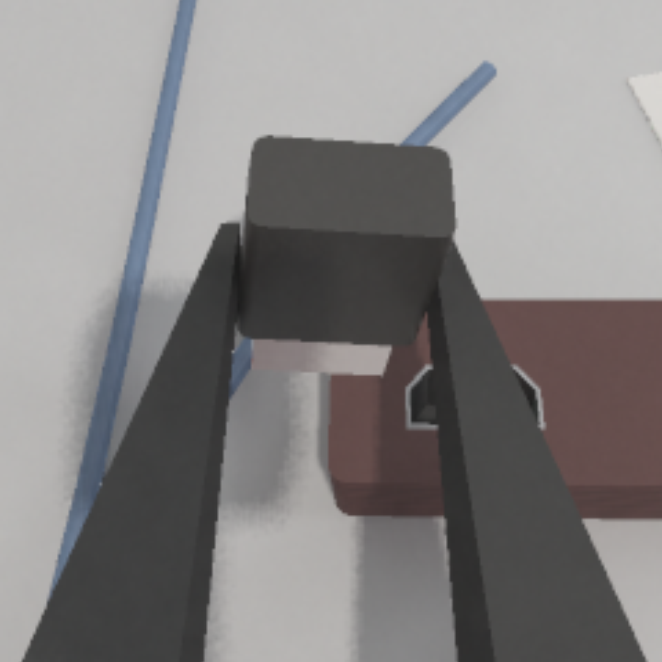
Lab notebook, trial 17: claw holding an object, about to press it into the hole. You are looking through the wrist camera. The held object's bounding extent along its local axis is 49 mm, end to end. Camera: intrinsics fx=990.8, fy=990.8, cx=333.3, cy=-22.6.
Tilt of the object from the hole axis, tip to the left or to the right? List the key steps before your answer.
Tip at [317, 346]
30 mm back along its center line: [336, 258]
If it were straight, that would be at [302, 258]
The difference has a component of 34.2 px to the right
At about 6.98 px/mm, that's 34.2 / 6.98 = 4.9 mm
Its tail end leans asin(4.9 / 30) = 9° that way, so its tip points to the left
Final answer: left
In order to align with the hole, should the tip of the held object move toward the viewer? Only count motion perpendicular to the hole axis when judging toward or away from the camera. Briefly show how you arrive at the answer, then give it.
Tip at [317, 346], hole at [473, 396]
Gap along the axis ≈ 16.7 mm
Pushed straight in, it lands at [324, 386]
Its miss has a component of 12.2 px away from the viewer
Scale that way ≈ 5.77 px/mm
Offset = 12.2 / 5.77 = 2.1 mm
Final answer: yes
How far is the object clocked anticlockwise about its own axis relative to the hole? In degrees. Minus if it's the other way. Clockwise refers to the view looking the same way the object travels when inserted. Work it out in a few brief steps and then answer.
Across its tip, its midline runs from [252, 343] to [381, 349]
Matched to the hole, that would run from [252, 341] to [381, 351]
So it's rolled about 1° anticlockwise
Final answer: 1
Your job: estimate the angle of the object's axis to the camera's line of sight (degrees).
24 degrees
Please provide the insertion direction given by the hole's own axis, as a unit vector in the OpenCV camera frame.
[0.06, 0.69, 0.72]
